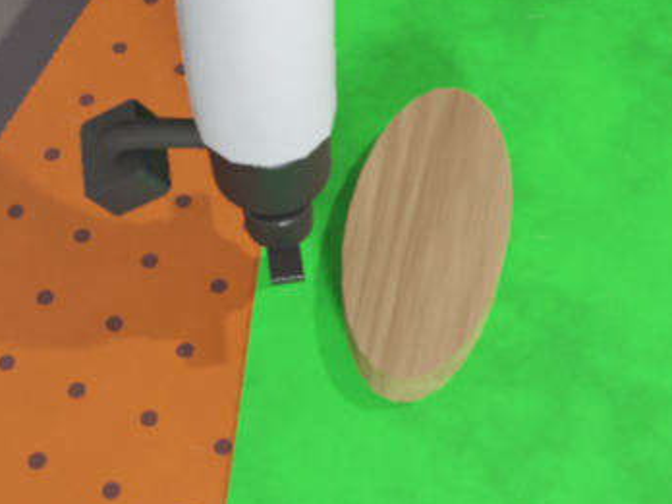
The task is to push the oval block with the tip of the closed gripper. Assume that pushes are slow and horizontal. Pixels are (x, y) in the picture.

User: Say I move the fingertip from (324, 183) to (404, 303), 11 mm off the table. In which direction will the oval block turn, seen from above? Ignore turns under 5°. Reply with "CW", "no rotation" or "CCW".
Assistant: CCW
